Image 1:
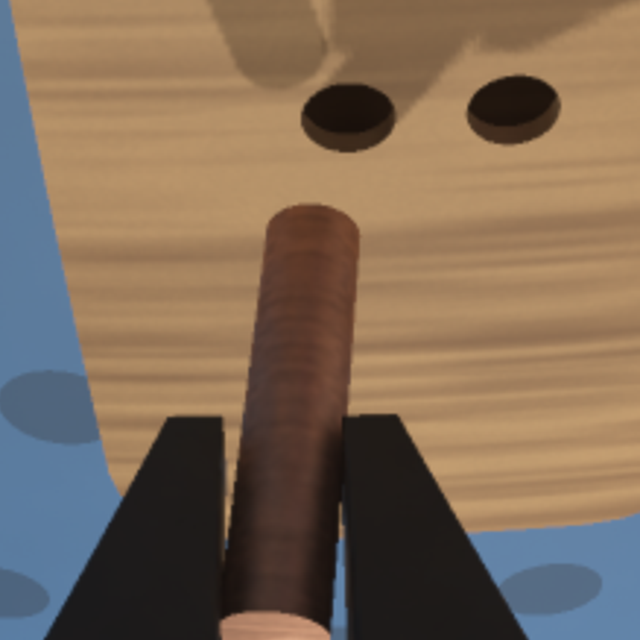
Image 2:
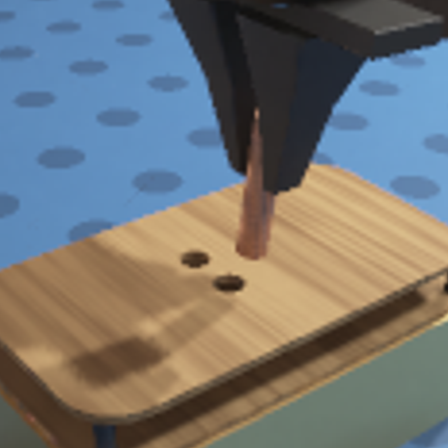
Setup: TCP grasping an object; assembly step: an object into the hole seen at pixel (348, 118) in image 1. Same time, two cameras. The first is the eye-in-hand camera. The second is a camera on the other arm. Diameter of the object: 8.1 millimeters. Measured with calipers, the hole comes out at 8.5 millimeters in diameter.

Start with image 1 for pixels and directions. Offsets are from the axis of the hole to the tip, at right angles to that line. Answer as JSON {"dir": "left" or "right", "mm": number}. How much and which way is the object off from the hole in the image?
{"dir": "left", "mm": 3.3}
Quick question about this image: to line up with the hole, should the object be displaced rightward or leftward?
It should be displaced rightward.
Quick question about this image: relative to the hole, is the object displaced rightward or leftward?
It's displaced leftward.
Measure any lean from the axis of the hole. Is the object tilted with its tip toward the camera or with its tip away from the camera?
It's tilted 2.8° with its tip toward the camera.
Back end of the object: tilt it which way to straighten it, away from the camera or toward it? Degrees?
Toward the camera, 2.8°
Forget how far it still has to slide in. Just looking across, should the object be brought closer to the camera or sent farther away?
closer
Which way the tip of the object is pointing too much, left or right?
It points too much to the right.
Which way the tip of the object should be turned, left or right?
It should be turned to the left.
